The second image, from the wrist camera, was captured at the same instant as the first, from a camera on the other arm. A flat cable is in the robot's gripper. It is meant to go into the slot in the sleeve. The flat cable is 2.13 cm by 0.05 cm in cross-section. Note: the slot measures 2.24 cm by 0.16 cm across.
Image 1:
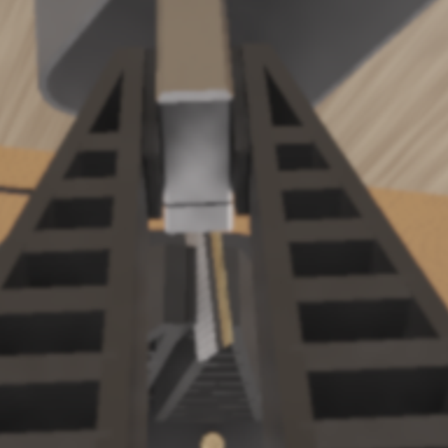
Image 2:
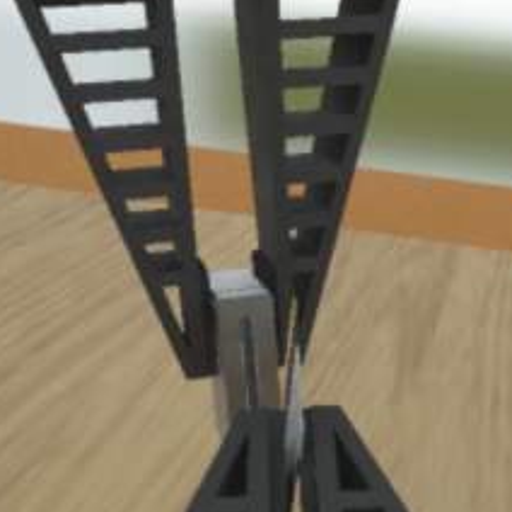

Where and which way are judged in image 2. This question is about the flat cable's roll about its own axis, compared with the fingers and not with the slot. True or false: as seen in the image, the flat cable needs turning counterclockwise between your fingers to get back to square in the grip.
True
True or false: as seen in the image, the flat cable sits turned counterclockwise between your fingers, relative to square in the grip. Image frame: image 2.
False
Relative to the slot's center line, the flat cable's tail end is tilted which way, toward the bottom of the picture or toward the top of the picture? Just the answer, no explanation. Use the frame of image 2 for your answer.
down
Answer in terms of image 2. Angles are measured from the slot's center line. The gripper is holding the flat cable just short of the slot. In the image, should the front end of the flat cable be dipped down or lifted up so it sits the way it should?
down
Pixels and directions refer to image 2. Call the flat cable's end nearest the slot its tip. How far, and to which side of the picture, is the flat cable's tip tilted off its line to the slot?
9° to the right
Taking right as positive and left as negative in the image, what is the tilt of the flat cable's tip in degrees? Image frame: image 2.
9°
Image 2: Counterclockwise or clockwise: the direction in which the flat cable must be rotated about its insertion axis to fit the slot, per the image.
counterclockwise
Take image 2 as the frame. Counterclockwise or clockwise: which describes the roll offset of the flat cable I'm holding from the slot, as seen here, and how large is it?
Clockwise, 7°.
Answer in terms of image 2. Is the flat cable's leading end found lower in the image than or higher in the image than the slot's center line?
higher
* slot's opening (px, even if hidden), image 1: (196, 146)
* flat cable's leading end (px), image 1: (222, 263)
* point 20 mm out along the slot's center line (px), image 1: (199, 235)
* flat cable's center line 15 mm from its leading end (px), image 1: (203, 282)
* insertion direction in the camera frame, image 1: [-0.01, -0.79, -0.62]
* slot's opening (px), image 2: (253, 387)
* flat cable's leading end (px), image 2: (287, 358)
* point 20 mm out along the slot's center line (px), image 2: (276, 428)
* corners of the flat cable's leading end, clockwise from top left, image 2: (292, 300), (296, 300), (283, 411), (280, 411)
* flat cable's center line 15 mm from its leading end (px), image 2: (290, 434)
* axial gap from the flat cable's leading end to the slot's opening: 15.6 mm
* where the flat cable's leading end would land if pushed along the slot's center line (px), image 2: (268, 333)
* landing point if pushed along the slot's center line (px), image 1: (221, 192)
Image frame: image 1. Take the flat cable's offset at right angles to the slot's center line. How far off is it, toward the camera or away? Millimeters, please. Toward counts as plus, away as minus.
+8.3 mm
